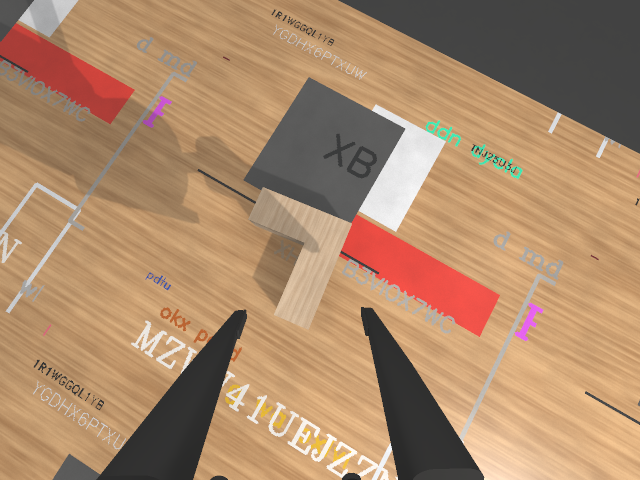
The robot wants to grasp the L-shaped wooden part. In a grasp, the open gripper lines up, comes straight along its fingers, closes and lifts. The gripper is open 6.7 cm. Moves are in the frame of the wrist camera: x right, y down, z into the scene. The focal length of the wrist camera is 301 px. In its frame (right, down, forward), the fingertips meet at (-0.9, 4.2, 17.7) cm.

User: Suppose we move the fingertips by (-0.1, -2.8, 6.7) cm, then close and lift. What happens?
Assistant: It's held firmly, and lifts cleanly.

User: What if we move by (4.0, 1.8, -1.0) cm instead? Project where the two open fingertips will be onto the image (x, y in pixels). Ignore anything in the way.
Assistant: (315, 350) and (435, 348)

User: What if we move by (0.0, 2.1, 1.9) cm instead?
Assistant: (253, 338) and (357, 336)

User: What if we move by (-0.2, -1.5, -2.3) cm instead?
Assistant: (231, 295) and (362, 292)

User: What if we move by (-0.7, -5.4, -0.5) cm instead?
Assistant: (231, 221) and (349, 219)

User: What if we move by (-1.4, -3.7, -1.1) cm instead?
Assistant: (217, 250) and (338, 248)

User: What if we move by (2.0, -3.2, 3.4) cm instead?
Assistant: (286, 256) and (382, 254)

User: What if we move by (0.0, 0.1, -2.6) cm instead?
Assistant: (234, 327) and (368, 325)

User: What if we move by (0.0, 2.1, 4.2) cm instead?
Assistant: (260, 328) and (353, 326)
